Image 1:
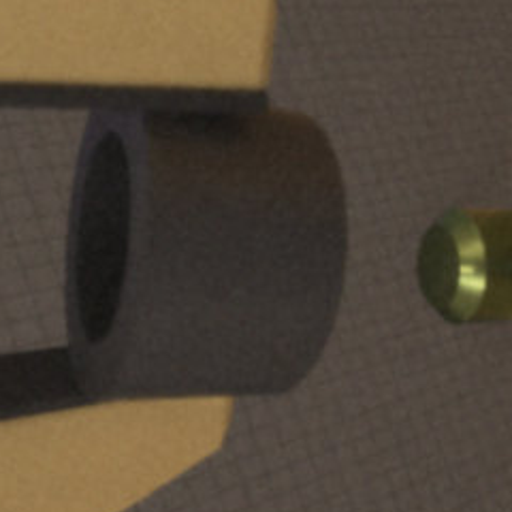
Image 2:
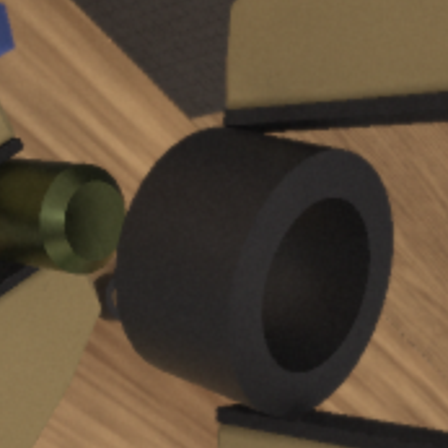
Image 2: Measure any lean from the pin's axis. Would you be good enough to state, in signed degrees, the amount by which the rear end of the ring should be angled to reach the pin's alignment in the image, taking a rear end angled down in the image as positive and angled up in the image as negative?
-6°
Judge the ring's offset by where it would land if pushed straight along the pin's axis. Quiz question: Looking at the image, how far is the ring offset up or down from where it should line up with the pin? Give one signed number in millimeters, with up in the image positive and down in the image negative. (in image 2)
-1.1 mm
